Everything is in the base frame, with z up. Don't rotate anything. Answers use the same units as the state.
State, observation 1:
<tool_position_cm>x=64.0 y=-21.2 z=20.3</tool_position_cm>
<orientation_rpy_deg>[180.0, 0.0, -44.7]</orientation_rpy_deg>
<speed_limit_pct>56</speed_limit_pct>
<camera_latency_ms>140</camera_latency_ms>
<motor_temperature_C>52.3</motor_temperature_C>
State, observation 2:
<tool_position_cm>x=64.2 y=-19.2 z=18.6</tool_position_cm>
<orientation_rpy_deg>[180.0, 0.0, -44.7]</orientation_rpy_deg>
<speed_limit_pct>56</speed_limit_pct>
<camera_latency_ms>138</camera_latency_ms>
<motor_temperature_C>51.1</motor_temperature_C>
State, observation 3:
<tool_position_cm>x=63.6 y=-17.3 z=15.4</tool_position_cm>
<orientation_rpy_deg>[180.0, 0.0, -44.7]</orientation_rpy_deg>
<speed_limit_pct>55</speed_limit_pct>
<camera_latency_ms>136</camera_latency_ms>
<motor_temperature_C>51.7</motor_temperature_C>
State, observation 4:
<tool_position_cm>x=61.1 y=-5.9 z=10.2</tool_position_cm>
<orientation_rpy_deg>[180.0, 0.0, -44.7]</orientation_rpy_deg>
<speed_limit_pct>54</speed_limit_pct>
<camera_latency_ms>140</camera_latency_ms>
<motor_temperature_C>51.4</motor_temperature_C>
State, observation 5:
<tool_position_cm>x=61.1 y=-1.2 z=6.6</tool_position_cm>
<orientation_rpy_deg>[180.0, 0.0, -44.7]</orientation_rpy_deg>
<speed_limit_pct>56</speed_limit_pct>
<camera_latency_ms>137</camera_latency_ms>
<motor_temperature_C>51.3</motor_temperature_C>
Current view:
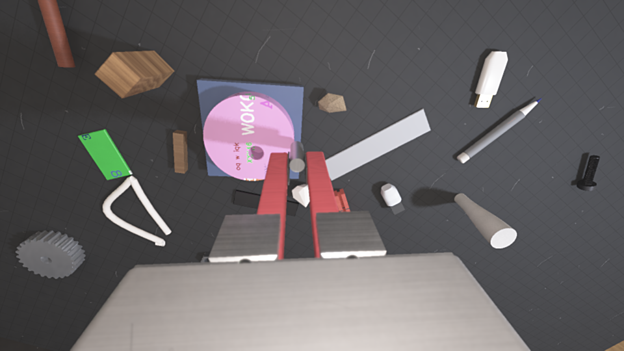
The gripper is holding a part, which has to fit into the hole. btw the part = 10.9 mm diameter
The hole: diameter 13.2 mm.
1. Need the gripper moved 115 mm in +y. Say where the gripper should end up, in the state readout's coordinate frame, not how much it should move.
x=61.1 y=10.3 z=6.6
